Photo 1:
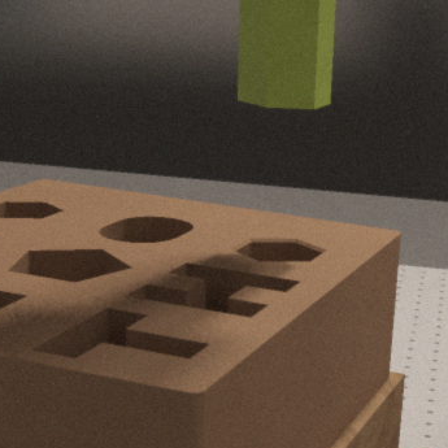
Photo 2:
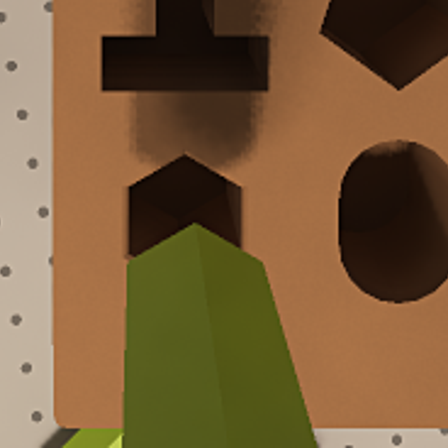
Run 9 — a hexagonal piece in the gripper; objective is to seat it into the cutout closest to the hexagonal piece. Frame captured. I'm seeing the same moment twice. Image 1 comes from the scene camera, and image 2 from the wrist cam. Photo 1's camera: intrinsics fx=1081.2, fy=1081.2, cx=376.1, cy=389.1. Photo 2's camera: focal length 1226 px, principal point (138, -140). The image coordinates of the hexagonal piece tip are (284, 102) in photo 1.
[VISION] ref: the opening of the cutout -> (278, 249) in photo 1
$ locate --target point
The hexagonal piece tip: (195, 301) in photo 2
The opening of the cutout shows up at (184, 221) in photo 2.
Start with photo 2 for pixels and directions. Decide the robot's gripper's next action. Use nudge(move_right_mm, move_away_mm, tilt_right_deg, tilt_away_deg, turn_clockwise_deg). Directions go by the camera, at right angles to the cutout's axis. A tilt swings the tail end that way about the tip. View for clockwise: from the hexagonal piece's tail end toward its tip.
nudge(-0.1, -0.2, 0, 0, 0)
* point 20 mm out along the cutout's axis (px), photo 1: (281, 183)
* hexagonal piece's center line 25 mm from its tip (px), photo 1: (287, 9)
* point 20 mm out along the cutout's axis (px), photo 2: (188, 254)
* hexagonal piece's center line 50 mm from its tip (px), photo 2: (212, 445)
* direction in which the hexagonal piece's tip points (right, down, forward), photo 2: [0.00, -0.01, 1.00]
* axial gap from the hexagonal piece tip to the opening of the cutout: 43 mm
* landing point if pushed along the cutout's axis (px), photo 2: (185, 222)
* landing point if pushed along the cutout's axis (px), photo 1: (278, 249)
